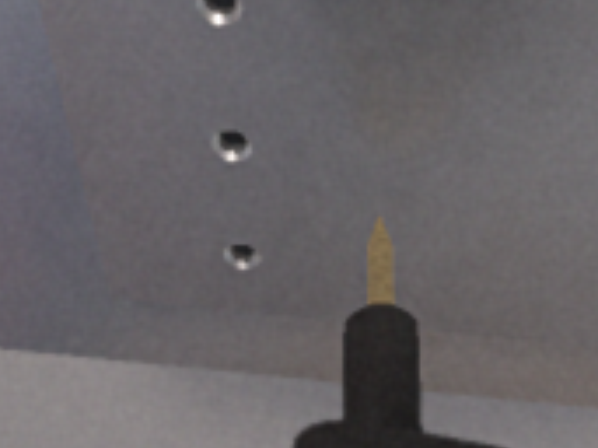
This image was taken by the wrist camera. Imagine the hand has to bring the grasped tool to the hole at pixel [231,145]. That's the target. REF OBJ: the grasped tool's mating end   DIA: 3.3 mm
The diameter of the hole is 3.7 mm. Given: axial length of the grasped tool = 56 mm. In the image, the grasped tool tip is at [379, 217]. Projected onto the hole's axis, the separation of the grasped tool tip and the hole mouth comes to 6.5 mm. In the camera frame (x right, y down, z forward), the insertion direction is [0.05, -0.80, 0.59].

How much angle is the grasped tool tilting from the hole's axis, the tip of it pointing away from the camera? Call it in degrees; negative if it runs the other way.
-1

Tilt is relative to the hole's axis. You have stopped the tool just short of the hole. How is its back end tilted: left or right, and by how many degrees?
Right, 6°

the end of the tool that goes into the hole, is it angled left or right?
left

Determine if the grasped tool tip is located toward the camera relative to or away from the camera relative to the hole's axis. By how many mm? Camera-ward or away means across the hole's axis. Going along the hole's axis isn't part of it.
0 mm
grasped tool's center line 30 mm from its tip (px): [382, 418]
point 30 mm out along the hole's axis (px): [184, 330]
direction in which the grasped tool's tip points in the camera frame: [-0.05, -0.82, 0.56]
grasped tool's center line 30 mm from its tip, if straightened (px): [353, 413]
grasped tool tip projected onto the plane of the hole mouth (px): [384, 182]
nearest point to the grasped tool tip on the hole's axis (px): [222, 181]
